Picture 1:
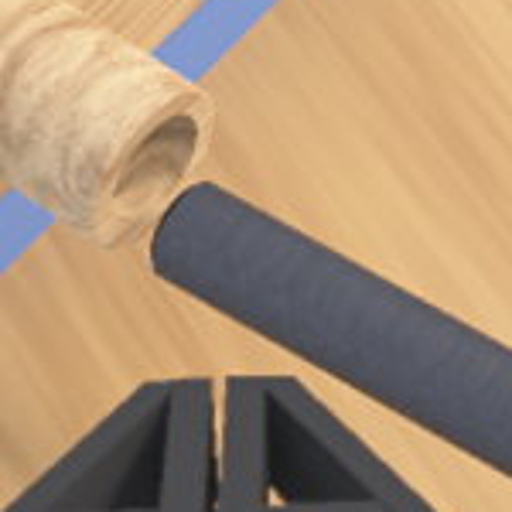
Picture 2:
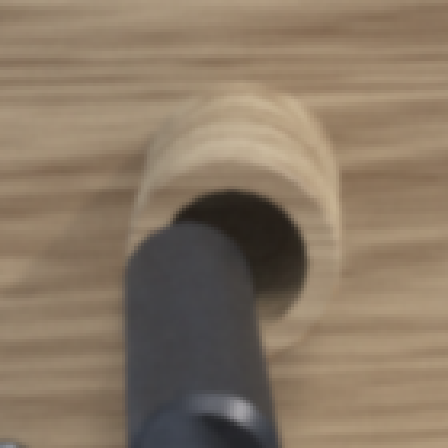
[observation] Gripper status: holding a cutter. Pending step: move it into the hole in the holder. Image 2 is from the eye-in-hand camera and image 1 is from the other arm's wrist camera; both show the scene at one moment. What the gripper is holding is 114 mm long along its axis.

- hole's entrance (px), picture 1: (155, 170)
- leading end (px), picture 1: (175, 224)
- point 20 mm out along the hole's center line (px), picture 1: (292, 261)
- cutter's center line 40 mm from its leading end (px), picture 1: (480, 395)
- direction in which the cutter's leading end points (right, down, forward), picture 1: [-0.84, -0.45, 0.30]
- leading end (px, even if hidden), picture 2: (186, 281)
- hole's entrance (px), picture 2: (233, 262)
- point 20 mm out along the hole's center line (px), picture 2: (226, 324)
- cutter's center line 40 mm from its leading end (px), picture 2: (201, 423)
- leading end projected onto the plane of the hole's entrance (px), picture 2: (190, 261)
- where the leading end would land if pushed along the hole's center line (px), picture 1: (130, 193)

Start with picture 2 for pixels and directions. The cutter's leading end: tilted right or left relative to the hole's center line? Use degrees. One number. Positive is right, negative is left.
-5

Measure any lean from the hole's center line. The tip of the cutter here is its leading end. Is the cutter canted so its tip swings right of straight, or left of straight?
Left

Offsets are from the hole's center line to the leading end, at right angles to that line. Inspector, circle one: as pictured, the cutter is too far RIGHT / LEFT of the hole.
Left

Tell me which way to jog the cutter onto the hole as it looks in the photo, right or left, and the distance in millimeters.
Right, 4.2 millimeters
